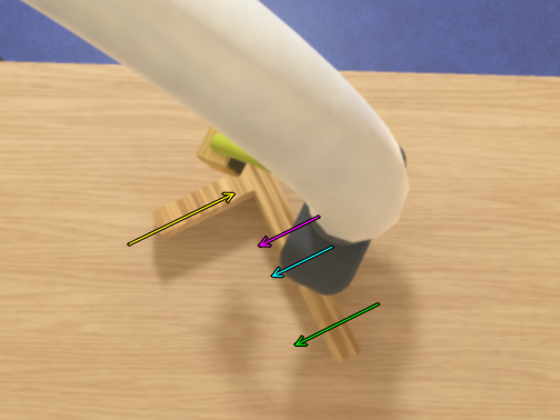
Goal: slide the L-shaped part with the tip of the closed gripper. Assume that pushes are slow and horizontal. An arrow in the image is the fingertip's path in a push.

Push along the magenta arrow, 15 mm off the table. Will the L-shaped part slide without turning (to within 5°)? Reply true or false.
true
